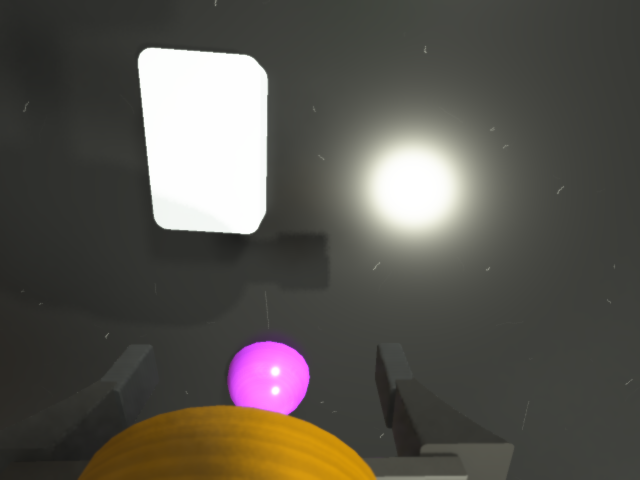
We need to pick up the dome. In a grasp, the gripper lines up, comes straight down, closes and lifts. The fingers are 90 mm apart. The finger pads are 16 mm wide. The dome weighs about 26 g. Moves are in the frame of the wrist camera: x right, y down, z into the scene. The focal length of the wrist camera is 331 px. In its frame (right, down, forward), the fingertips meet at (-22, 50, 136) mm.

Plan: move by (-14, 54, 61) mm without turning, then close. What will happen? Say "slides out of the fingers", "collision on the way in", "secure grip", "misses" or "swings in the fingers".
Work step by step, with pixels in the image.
Open fingertips: (184, 416) and (335, 414)
Their height above the table: 31 mm
Way in: clear.
Between the pads: nothing. They close 3 mm short of it.
Answer: misses

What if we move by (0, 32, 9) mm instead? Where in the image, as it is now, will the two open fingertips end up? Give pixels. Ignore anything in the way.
(167, 428) and (372, 426)

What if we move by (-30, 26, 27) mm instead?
(123, 396) and (307, 394)
